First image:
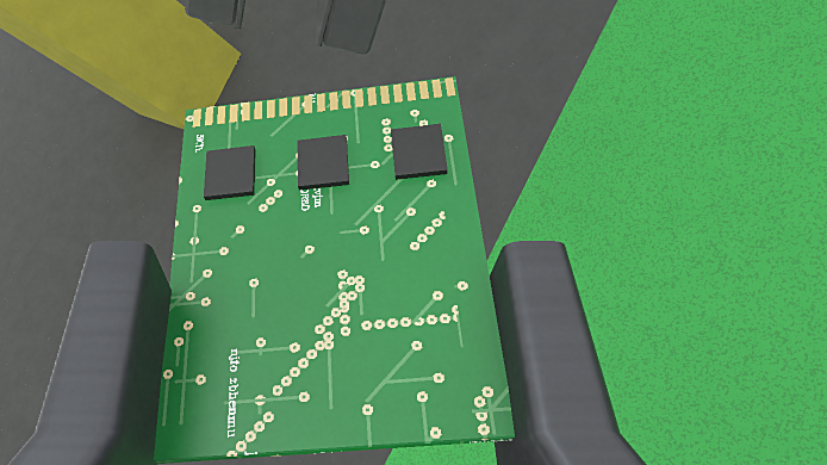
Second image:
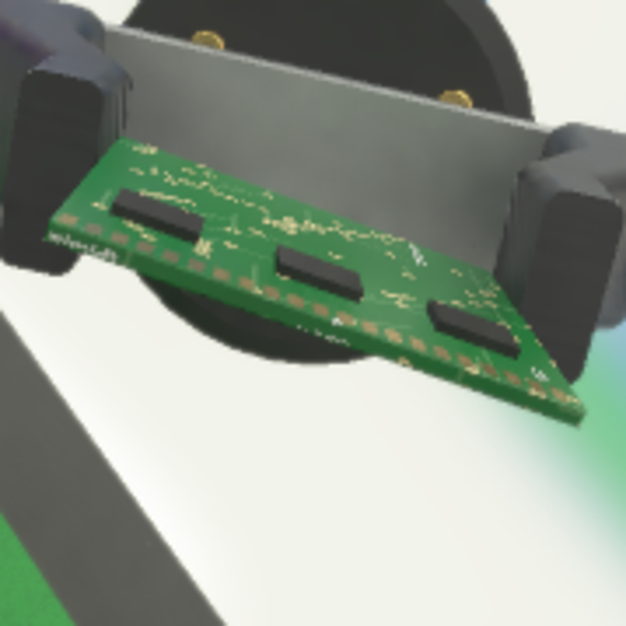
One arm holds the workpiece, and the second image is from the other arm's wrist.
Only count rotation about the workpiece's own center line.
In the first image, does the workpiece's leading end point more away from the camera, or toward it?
away
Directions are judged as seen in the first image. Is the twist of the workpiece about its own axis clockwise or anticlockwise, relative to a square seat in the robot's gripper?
anticlockwise
